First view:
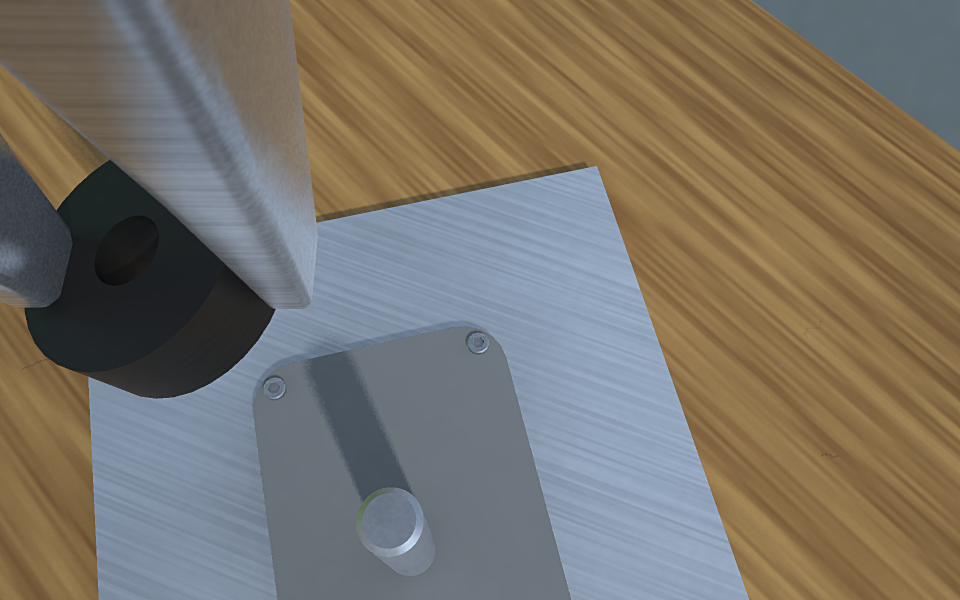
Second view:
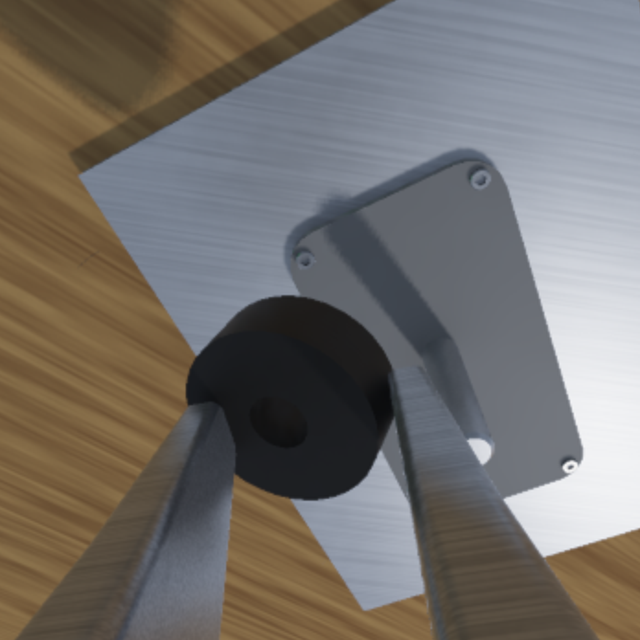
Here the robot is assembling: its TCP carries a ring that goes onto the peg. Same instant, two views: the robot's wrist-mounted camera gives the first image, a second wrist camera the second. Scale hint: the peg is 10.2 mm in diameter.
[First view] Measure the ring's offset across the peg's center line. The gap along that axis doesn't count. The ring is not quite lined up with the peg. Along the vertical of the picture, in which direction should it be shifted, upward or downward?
Downward
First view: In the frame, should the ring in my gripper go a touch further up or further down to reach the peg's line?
down
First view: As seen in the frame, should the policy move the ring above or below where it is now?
Below
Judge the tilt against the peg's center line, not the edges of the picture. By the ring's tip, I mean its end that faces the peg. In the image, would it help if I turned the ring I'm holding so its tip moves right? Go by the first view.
No
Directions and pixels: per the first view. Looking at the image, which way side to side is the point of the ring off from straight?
Right
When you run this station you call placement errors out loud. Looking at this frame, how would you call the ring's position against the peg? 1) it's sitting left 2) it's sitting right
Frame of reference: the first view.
1
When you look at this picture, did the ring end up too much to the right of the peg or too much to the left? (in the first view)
left
